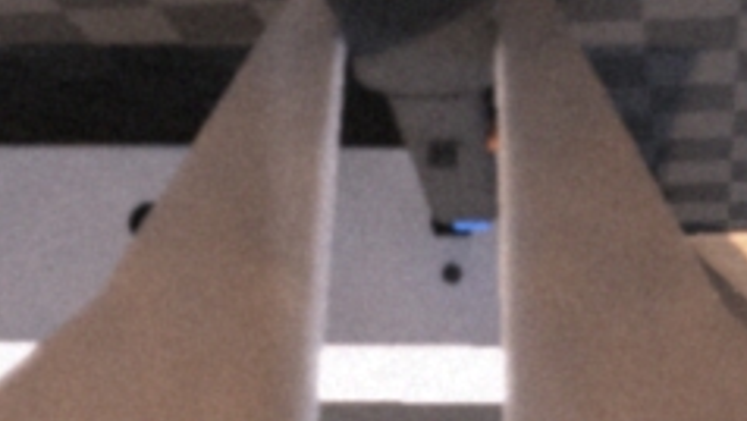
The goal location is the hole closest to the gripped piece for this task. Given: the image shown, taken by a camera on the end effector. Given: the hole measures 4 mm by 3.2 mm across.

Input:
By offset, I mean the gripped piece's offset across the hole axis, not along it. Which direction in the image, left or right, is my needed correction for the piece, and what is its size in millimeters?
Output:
Left, 2 mm
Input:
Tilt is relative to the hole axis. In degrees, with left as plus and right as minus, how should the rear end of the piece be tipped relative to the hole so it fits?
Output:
-4°
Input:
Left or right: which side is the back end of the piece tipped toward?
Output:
Left
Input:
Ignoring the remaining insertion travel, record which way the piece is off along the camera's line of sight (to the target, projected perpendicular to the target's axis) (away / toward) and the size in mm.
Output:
Toward, 1 mm
